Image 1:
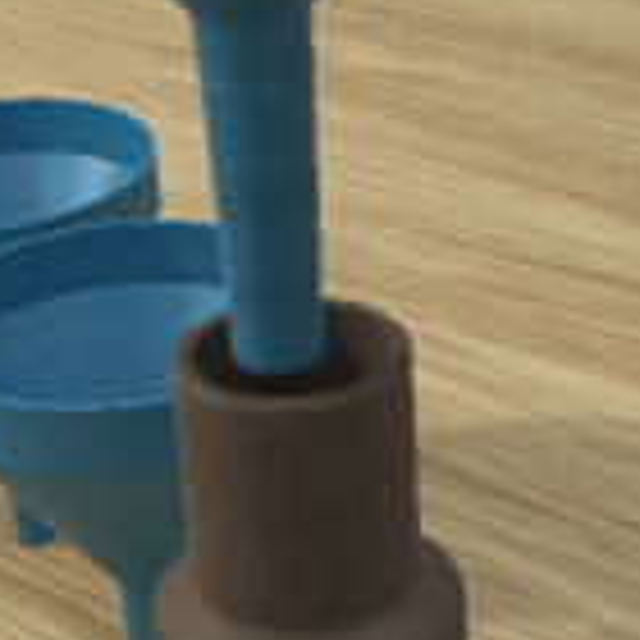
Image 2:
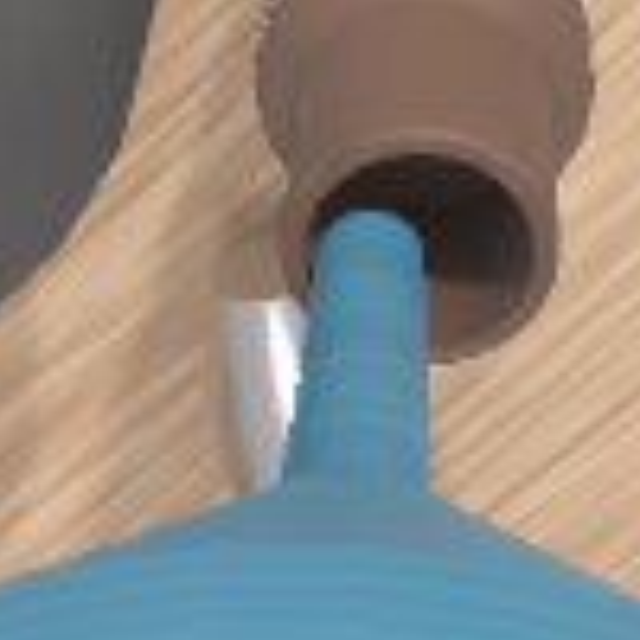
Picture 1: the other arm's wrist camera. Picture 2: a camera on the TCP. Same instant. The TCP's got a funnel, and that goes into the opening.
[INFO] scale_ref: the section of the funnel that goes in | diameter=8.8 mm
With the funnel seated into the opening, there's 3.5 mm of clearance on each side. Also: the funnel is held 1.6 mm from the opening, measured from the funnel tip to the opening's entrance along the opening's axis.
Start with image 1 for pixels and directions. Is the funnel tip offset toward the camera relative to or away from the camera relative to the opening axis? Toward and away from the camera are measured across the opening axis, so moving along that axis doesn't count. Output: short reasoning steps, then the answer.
Image 1: tip at [279, 350], opening at [291, 348]
Image 2: tip at [370, 256], opening at [419, 254]
Let g be the gap along the axis, d the offset away from image 1's camera, and s the offset to the right in image 1
s ≈ -0.9 mm
In image 1 it looks -0.1 mm out along the axis: 0.88 g + 0.47 d = -0.1
In image 2 it looks -3.3 mm across the axis (right is positive): 1.0 d + 0.03 s = -3.3
Solving: g = 1.6 mm, d = -3.3 mm
Answer: toward
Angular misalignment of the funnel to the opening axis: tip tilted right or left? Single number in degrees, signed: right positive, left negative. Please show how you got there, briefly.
Tip at [279, 350]
20 mm back along its center line: [259, 109]
If it were straight, that would be at [259, 109]
The difference has a component of 0.0 px right
At about 13.69 px/mm, that's 0.0 / 13.69 = 0.0 mm
Its back end leans asin(0.0 / 20) = 0° that way
Answer: 0
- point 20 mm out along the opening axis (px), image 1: [272, 112]
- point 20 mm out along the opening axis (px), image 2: [414, 436]
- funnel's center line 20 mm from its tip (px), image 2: [358, 441]
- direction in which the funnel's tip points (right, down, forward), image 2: [0.00, -0.51, 0.86]
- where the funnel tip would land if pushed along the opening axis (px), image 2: [371, 243]
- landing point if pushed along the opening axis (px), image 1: [280, 369]
